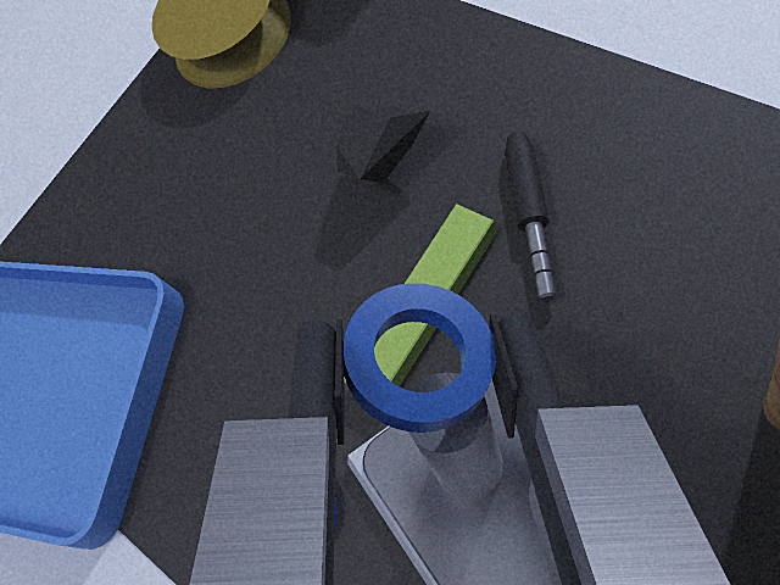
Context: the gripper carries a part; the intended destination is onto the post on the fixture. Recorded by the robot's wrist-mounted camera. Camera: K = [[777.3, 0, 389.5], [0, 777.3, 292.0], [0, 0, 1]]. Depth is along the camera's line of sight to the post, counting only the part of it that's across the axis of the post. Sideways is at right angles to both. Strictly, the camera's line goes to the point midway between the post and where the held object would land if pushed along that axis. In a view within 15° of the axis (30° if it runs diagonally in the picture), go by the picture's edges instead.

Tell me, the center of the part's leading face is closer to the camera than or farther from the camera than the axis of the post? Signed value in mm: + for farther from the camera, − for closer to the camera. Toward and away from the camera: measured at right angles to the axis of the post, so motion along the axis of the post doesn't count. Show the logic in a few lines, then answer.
Leading end at [416, 361], post at [445, 411]
Gap along the axis ≈ 11.9 mm
Pushed straight on, it lands at [424, 378]
Its miss has a component of 39.4 px farther from the camera
Scale that way ≈ 3.5 px/mm
Offset = 39.4 / 3.5 = 11.3 mm
Final answer: +11.3
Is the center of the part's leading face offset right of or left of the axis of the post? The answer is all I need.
left
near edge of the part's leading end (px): [445, 428]
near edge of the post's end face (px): [462, 449]
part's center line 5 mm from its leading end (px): [419, 353]
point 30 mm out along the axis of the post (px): [427, 370]
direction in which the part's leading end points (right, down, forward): [-0.09, 0.50, 0.86]
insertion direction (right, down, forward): [0.20, 0.45, 0.87]
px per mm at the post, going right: 3.8
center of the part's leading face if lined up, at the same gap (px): [438, 396]
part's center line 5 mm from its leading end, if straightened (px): [413, 354]
